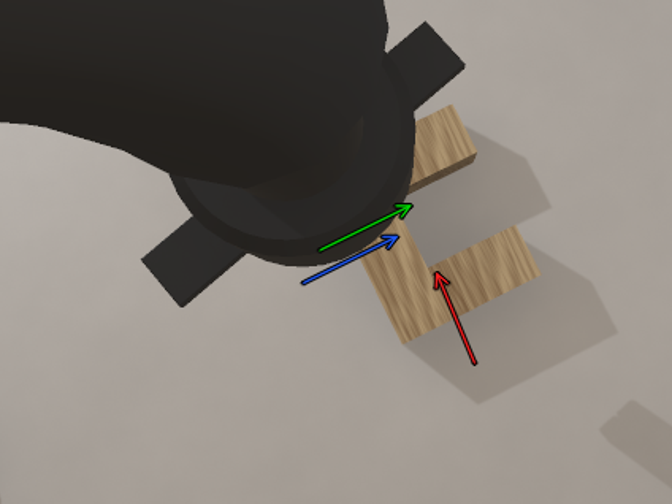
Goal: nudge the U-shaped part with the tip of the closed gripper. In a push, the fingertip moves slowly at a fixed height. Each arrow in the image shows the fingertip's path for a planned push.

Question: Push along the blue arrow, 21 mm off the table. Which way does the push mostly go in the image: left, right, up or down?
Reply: right

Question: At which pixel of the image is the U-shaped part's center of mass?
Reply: (418, 229)

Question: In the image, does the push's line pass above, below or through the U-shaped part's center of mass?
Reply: Through it

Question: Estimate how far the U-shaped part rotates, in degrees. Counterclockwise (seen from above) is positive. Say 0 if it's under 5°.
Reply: 0
